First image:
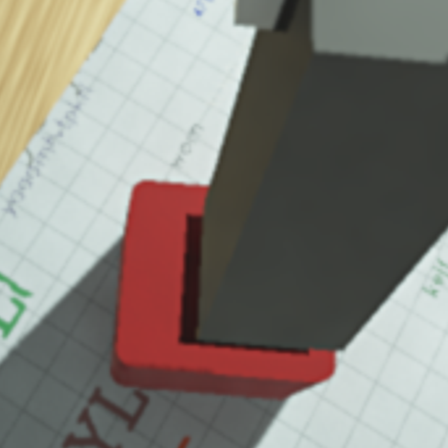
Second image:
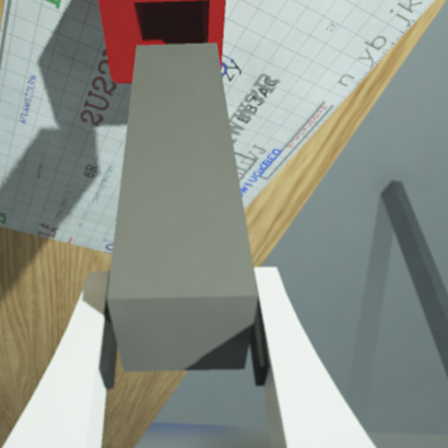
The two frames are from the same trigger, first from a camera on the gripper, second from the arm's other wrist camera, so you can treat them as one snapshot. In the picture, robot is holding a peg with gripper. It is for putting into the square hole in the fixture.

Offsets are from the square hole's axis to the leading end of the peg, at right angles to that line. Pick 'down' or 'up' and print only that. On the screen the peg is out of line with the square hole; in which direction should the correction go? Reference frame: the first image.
up
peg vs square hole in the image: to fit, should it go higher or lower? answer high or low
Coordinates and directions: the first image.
high
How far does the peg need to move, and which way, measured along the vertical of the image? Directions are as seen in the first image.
3 mm toward the top
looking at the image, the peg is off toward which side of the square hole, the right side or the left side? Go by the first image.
the right side
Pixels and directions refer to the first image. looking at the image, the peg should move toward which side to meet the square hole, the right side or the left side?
the left side
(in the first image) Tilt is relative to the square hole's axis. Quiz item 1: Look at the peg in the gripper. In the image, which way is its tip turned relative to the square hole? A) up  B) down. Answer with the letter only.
B
